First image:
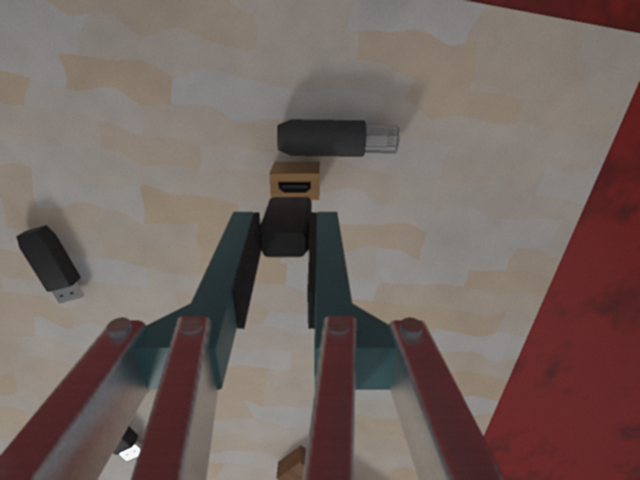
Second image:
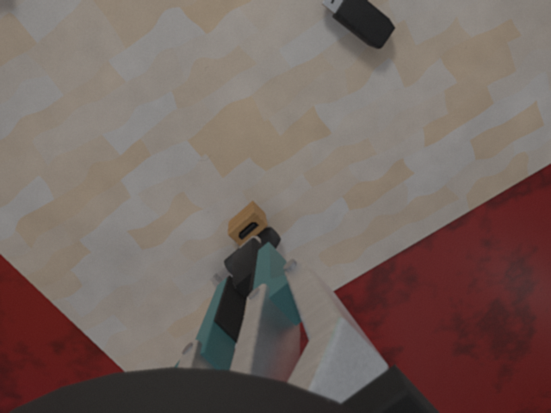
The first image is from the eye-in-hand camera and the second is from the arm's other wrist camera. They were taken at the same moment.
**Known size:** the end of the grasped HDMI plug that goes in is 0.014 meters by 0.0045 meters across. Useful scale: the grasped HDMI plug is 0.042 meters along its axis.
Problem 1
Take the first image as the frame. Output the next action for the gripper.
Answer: It's lined up and straight, so push it straight in.
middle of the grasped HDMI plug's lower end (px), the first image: (292, 201)
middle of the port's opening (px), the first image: (294, 187)
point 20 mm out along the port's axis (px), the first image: (291, 201)
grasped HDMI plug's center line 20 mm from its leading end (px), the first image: (288, 219)
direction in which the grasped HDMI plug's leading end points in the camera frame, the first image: [0.00, -0.40, 0.92]
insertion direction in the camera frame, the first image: [0.00, -0.40, 0.92]
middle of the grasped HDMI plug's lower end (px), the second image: (248, 244)
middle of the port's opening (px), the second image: (247, 230)
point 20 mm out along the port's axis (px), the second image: (248, 244)
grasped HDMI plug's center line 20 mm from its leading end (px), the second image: (249, 261)
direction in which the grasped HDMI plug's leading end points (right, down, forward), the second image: [-0.10, -0.33, 0.94]
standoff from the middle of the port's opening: 19.9 mm
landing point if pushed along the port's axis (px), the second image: (247, 230)
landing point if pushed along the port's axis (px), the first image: (294, 187)
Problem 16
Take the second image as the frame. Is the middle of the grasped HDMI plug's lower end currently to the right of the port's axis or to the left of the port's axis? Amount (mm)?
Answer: 0.1 mm left
